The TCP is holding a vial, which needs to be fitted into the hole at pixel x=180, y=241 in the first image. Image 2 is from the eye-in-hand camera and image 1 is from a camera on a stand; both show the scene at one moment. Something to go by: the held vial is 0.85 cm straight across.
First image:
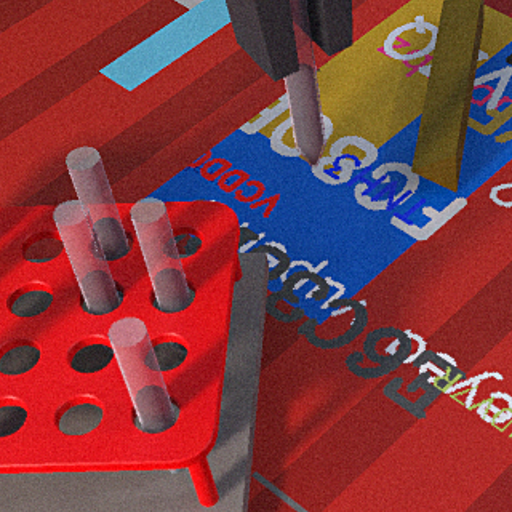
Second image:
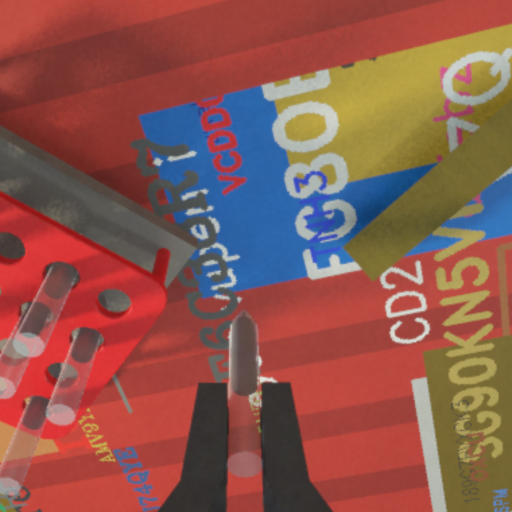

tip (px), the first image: (314,164)
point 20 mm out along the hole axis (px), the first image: (166,189)
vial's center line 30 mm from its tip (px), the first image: (300,79)
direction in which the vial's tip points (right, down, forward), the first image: [0.05, 0.62, 0.79]
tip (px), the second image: (243,312)
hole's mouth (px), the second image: (113,304)
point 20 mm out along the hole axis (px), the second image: (99,345)
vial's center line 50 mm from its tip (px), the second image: (244,438)
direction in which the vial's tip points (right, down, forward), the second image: [0.00, -0.42, 0.91]
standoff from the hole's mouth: 4.0 mm
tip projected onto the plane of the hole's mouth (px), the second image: (243,304)
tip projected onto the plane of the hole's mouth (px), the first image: (315,175)

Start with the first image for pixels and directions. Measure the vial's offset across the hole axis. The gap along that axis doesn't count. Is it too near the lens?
No

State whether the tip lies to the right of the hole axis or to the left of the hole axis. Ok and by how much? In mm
right, 39.9 mm

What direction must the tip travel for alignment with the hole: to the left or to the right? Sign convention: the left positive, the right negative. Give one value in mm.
39.9
